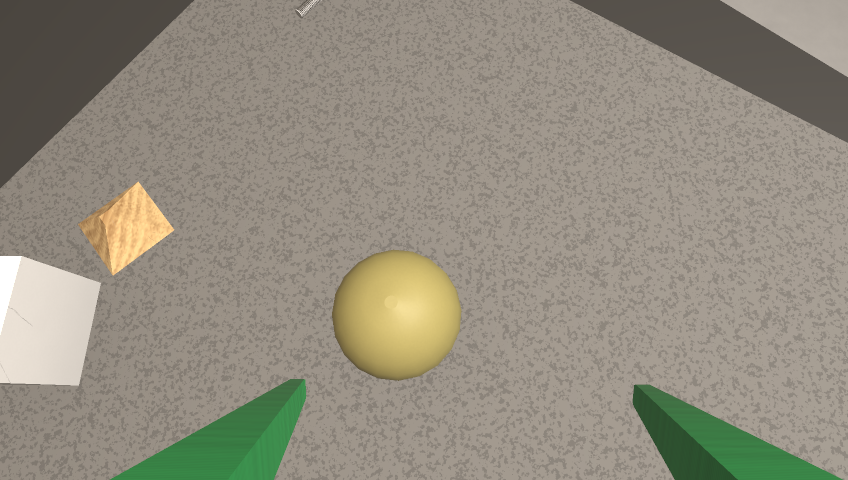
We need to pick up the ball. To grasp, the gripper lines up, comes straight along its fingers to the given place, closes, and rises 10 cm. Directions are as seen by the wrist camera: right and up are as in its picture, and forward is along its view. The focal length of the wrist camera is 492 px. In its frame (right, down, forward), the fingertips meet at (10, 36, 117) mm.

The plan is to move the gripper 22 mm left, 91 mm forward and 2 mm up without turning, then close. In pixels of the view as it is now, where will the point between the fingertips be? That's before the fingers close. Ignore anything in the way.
(397, 321)

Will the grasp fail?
No
